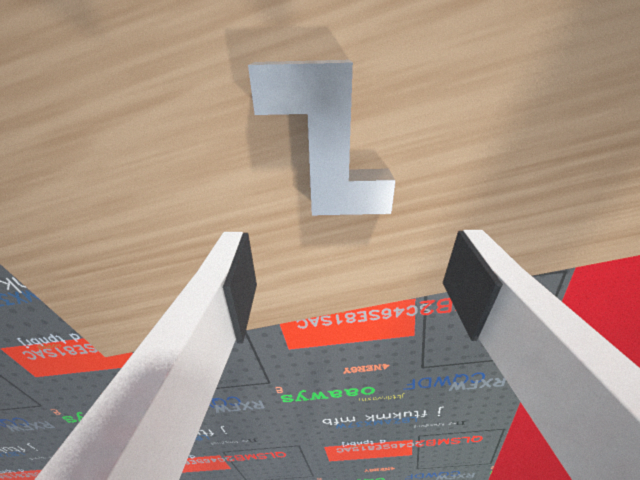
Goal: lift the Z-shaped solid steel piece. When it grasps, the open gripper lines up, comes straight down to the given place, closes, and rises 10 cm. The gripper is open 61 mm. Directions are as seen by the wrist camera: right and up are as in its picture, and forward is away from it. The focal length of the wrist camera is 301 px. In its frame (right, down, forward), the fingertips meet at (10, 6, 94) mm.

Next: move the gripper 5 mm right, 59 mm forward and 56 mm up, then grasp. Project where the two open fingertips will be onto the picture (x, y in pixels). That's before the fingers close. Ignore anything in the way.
(288, 141) and (408, 140)

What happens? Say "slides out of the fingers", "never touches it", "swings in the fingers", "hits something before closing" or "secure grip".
secure grip
